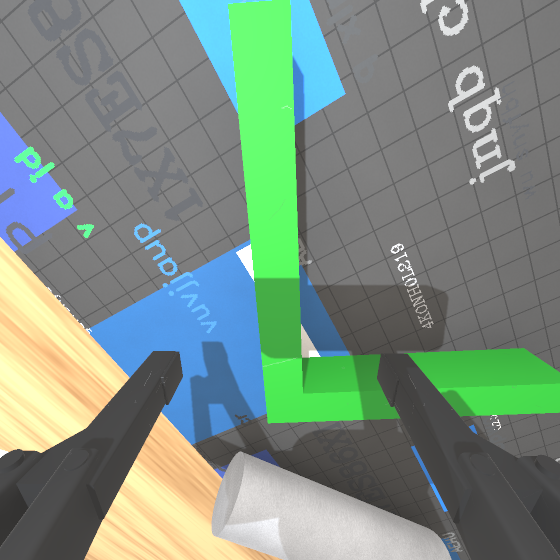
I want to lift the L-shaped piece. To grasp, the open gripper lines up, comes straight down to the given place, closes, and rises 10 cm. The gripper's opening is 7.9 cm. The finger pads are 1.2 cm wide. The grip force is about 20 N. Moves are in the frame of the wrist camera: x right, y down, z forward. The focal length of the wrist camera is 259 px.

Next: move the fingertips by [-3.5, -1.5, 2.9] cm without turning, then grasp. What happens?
A finger hits the L-shaped piece on the way in.

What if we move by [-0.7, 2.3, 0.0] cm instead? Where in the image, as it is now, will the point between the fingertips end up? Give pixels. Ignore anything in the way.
[262, 422]

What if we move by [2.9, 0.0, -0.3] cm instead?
[354, 367]

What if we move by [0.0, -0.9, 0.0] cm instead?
[279, 343]

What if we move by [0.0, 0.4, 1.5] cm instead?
[279, 364]
